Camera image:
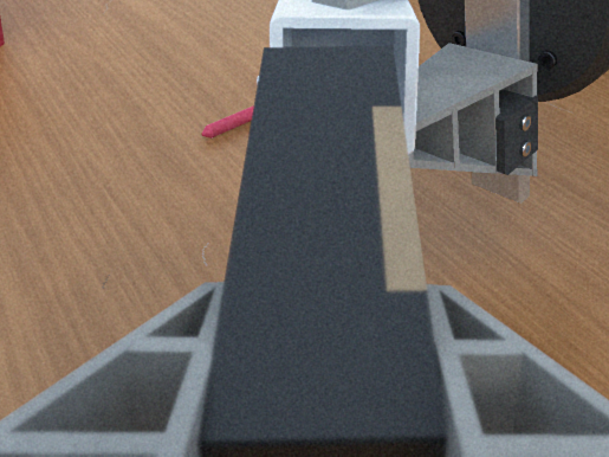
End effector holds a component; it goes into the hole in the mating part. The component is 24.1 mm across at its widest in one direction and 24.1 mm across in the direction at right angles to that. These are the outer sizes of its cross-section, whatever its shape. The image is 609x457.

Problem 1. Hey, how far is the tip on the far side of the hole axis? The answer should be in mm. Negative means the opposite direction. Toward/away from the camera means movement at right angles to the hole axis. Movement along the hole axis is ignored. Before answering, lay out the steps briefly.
Tip at x=329, y=98, hole at x=344, y=87
Gap along the axis ≈ 5.9 mm
Pushed straight in, it lands at x=329, y=88
Its miss has a component of 0.3 px farther from the camera
Scale that way ≈ 4.66 px/mm
Offset = 0.3 / 4.66 = 0.1 mm
Final answer: +0.1
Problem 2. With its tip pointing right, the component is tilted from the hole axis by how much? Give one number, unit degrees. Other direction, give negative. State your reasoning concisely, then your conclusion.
Tip at x=329, y=98
50 mm back along its center line: x=327, y=318
If it were straight, that would be at x=325, y=233
The difference has a component of 1.0 px right
At about 7.74 px/mm, that's 1.0 / 7.74 = 0.1 mm
Its rear end leans asin(0.1 / 50) = 0° that way
Final answer: 0
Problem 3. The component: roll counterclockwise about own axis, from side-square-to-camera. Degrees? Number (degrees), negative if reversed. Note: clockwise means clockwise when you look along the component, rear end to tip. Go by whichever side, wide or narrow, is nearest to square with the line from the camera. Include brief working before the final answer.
Across its tip, its midline runs from x=267, y=98 to x=390, y=97
Square to the camera, that would run from x=267, y=97 to x=390, y=98
So it's rolled about 1° counterclockwise
Final answer: +1
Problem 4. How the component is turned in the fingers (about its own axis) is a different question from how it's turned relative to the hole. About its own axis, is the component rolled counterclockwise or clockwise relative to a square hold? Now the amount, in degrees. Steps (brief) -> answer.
Across its tip, its midline runs from x=267, y=98 to x=390, y=97
Square in the fingers, that would run from x=267, y=97 to x=390, y=98
So it's rolled about 2° counterclockwise
Final answer: 2° counterclockwise
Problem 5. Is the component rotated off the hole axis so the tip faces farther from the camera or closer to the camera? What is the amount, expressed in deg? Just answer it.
16° closer
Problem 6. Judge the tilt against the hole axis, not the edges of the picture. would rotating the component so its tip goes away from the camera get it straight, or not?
yes
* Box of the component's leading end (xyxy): [263, 44, 392, 146]
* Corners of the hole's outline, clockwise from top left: x=282, y=28, x=407, y=29, x=402, y=144, x=283, y=144
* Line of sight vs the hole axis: 19°
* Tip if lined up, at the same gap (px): x=344, y=97
